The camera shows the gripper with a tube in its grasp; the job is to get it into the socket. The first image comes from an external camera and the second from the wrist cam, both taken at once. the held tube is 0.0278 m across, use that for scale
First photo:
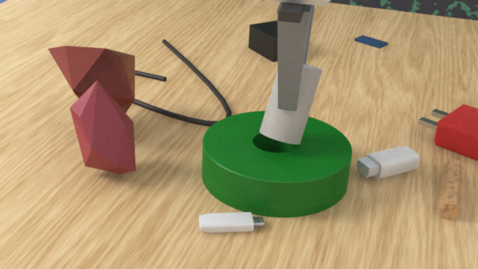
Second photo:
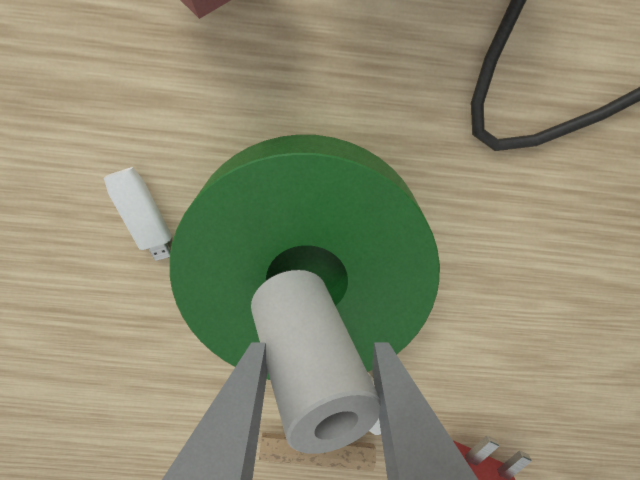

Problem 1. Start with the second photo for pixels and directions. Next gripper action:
Swing the tube's tail end 19° left and 9° to the near side, pivoting on its leading end. Move the tube 5.8 mm right and 3.9 mm to the near side. Then slide it straight in.
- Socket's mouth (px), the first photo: (275, 141)
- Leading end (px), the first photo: (279, 137)
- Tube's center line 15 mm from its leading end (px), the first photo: (286, 115)
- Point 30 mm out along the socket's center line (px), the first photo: (278, 101)
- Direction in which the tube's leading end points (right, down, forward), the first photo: [-0.27, 0.94, 0.18]
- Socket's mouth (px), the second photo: (306, 281)
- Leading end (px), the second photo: (289, 300)
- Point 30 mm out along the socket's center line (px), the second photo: (304, 333)
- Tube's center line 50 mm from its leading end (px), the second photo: (336, 425)
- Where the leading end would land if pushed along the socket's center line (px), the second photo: (290, 289)
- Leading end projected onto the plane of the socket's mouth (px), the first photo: (279, 146)

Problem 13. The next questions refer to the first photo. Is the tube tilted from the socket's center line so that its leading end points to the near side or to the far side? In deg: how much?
Near side, 17°

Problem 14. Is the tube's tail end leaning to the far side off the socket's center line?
Yes

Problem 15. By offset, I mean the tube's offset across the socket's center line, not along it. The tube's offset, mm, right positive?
2.8 mm

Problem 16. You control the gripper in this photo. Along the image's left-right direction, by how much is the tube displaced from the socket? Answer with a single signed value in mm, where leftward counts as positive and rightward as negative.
-2.8 mm
